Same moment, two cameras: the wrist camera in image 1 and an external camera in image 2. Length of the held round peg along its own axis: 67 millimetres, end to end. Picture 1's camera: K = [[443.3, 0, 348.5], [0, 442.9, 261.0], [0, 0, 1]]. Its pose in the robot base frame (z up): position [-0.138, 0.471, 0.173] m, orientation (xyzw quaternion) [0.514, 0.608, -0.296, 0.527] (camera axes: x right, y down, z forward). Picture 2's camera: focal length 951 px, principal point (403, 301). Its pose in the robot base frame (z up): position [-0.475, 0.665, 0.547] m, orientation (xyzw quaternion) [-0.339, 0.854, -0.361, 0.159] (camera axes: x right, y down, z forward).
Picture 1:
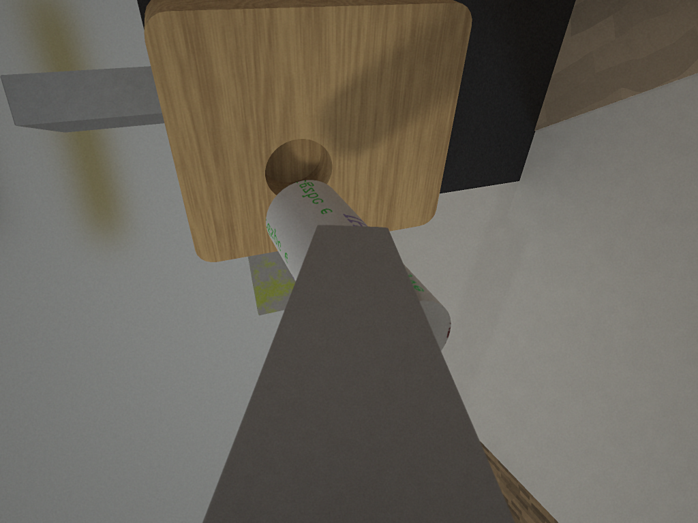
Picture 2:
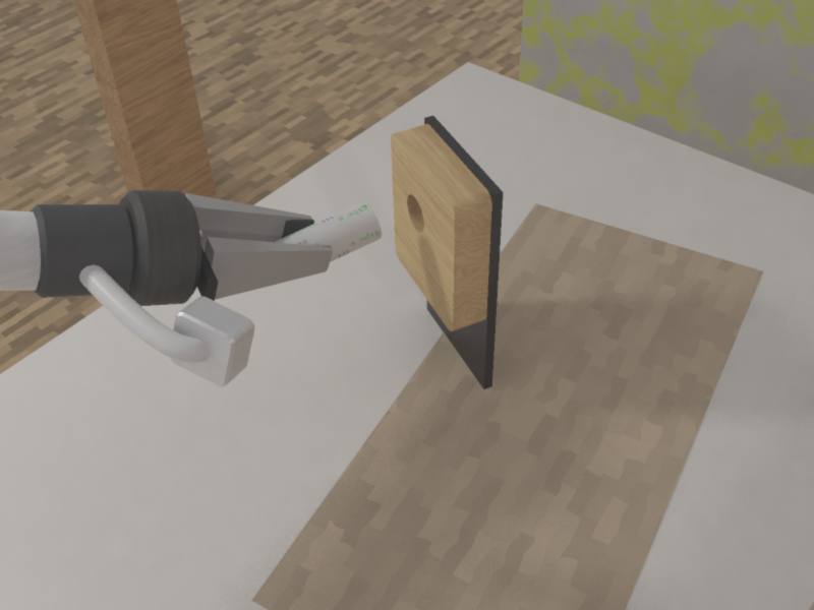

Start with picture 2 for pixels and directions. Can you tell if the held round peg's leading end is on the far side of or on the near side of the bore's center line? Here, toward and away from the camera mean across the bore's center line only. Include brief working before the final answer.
Picture 2: tip at (371, 220), bore at (415, 213)
Picture 1: tip at (304, 217), bore at (299, 171)
Let g be the gap along the axis, d the offset away from picture 2's camera, and s the offset downward in picture 2
s ≈ -4.5 mm
In picture 2 it looks 29.6 mm out along the axis: 0.95 g + 0.33 d = 29.6
In picture 1 it looks 14.5 mm out along the axis: 0.52 g + 0.81 d - 0.27 s = 14.5
Solving: g = 32.8 mm, d = -4.6 mm
=> near side

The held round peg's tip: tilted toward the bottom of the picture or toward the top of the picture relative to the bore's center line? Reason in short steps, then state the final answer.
Tip at (371, 220)
30 mm back along its center line: (332, 238)
If it were straight, that would be at (330, 233)
The difference has a component of 5.6 px toward the bottom of the picture
At about 1.5 px/mm, that's 5.6 / 1.5 = 3.7 mm
Its rear end leans asin(3.7 / 30) = 7° that way, so its tip points toward the top of the picture
=> up
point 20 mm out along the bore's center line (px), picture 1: (312, 196)
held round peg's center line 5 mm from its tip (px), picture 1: (309, 223)
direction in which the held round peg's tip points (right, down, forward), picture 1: [-0.42, -0.54, 0.73]
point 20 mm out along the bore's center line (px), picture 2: (389, 221)
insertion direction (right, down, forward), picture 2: [0.91, -0.31, 0.29]
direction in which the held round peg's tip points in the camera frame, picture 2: [0.87, -0.42, 0.27]
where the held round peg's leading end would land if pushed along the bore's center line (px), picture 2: (415, 206)
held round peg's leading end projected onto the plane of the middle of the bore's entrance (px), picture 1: (284, 172)

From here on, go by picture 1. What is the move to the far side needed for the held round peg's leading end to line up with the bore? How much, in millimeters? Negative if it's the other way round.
2.7

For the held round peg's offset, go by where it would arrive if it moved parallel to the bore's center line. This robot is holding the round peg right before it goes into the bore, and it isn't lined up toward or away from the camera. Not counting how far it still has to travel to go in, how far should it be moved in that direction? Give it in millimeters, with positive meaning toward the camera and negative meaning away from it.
-2.7 mm
